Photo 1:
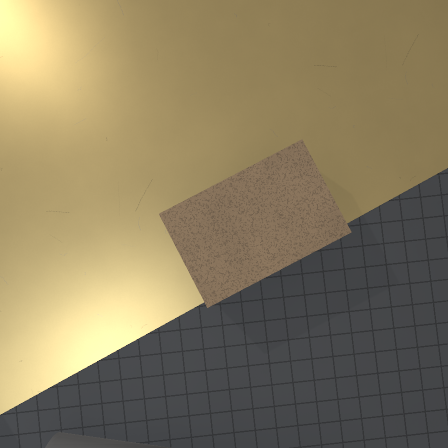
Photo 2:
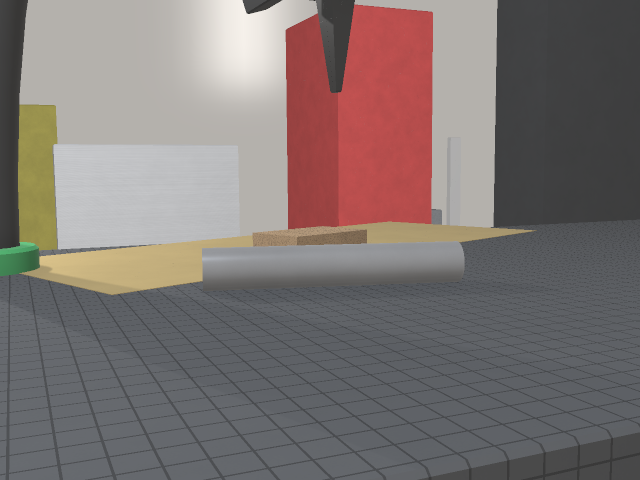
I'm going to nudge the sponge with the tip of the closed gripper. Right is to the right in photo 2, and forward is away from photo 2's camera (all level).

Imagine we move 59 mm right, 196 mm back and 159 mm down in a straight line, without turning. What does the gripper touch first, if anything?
The solid steel rod
